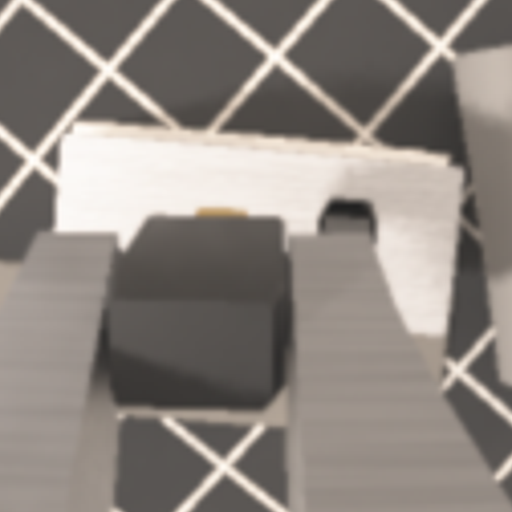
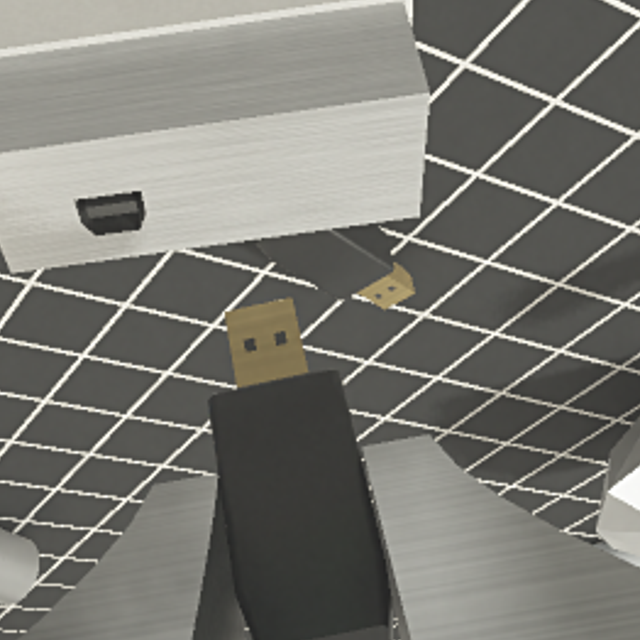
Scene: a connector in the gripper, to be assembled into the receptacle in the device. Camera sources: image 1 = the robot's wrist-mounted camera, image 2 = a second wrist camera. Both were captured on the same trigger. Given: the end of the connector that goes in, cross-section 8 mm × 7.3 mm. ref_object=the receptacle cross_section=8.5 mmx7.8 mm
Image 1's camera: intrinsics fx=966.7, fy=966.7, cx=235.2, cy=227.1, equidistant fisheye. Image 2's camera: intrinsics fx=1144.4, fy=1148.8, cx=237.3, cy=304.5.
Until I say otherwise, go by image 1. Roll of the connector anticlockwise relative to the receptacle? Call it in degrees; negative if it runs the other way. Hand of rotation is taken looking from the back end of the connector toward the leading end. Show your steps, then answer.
Across its leading end, its midline runs from (187, 238) to (255, 238)
Matched to the receptacle, that would run from (187, 235) to (255, 241)
So it's rolled about 5° anticlockwise
So: 5

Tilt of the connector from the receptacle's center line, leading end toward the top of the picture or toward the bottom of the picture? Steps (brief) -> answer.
Leading end at (221, 238)
30 mm back along its center line: (201, 313)
If it were straight, that would be at (215, 279)
The difference has a component of 34.4 px toward the bottom of the picture
At about 11.42 px/mm, that's 34.4 / 11.42 = 3.0 mm
Its back end leans asin(3.0 / 30) = 6° that way, so its leading end points toward the top of the picture
So: up

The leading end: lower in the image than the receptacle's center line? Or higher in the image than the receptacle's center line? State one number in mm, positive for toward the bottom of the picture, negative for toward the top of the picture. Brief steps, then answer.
Leading end at (221, 238), receptacle at (347, 226)
Gap along the axis ≈ 19.9 mm
Pushed straight in, it lands at (224, 221)
Its miss has a component of 5.3 px toward the top of the picture
Scale that way ≈ 7.25 px/mm
Offset = 5.3 / 7.25 = 0.7 mm
So: -0.7

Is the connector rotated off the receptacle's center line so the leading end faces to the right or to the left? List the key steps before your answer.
Leading end at (221, 238)
30 mm back along its center line: (201, 313)
If it were straight, that would be at (215, 279)
The difference has a component of 14.1 px to the left
At about 11.61 px/mm, that's 14.1 / 11.61 = 1.2 mm
Its back end leans asin(1.2 / 30) = 2° that way, so its leading end points to the right
So: right

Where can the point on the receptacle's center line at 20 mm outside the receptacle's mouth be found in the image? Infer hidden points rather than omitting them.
(366, 244)

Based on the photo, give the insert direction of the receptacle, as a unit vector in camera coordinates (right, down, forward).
[0.00, -0.11, 0.99]

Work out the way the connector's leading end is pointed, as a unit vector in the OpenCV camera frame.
[0.04, -0.21, 0.98]

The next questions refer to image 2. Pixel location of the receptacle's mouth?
(112, 214)

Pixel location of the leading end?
(262, 322)

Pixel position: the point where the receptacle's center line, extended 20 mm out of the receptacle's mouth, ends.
(121, 346)

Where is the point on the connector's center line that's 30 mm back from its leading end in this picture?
(306, 550)

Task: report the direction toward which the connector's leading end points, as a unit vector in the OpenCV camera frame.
[-0.13, -0.76, 0.64]

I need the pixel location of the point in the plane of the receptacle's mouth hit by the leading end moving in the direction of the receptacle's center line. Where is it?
(243, 192)

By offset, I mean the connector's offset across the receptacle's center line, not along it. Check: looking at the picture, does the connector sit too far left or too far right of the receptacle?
Too far right

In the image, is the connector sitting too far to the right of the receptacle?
Yes

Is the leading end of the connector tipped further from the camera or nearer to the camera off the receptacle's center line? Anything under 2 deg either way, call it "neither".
further

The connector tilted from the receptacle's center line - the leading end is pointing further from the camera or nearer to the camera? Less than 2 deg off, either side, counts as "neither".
further
